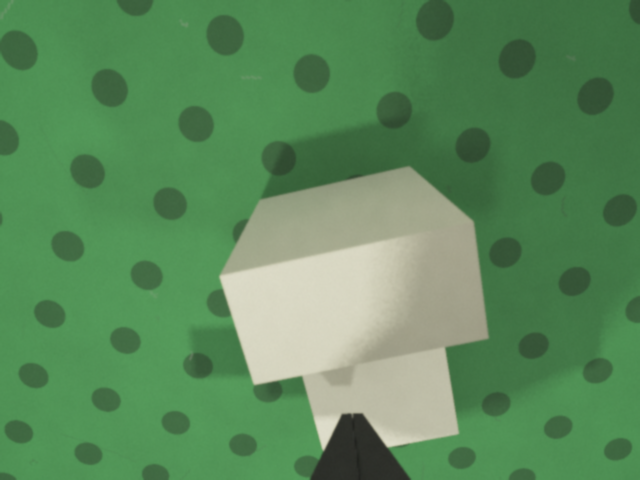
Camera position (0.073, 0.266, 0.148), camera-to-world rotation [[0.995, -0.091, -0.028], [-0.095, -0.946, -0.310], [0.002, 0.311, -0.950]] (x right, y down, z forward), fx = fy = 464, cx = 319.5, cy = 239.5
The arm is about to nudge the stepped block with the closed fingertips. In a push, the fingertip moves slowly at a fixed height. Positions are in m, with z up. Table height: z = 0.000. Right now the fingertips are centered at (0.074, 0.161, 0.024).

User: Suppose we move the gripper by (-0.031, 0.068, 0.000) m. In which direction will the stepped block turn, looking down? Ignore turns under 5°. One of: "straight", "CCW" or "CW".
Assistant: CW

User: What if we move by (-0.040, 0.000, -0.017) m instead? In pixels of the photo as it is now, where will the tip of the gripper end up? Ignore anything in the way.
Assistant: (239, 401)

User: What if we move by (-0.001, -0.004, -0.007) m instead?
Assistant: (347, 421)

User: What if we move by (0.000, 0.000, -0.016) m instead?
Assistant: (349, 394)
